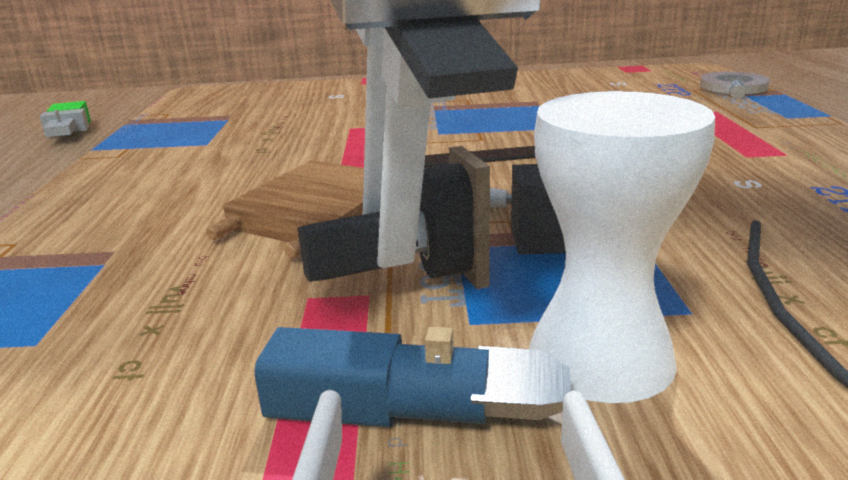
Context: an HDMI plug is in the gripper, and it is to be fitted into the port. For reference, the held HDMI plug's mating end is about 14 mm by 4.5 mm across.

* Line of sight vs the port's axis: 73°
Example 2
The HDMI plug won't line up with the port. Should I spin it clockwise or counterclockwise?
Spin it 11° clockwise.
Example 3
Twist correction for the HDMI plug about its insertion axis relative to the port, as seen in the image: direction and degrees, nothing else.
clockwise 11°
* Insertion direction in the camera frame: [0.94, -0.18, 0.28]
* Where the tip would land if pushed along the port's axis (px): (426, 230)
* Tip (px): (424, 231)
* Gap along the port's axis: 0.08 cm
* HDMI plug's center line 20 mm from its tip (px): (369, 241)
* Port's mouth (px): (425, 238)
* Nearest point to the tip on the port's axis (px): (423, 238)
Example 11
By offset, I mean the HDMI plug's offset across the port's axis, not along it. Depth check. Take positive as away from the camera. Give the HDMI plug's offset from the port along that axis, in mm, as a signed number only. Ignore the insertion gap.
-3.3
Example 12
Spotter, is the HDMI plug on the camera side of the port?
Yes
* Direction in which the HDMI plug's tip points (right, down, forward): [0.92, -0.18, 0.33]
